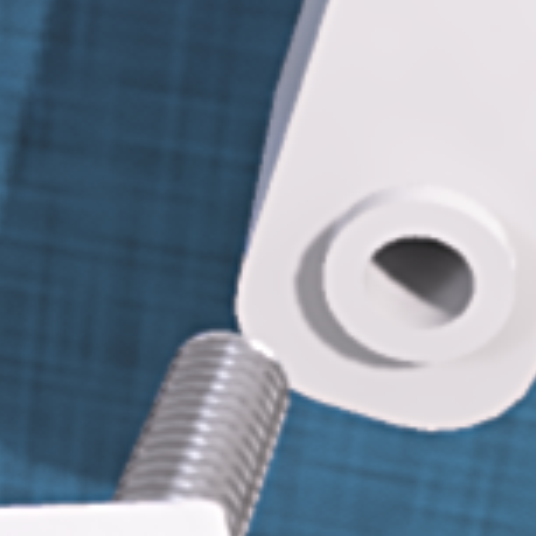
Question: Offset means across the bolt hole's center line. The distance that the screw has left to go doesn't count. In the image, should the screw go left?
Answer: No
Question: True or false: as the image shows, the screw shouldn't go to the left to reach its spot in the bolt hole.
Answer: True
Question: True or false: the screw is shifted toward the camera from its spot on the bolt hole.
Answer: True
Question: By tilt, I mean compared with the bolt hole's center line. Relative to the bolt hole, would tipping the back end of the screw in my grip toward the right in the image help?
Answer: Yes
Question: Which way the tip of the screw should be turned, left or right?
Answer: It should be turned to the left.
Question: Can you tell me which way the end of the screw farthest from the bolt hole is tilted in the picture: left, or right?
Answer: Left
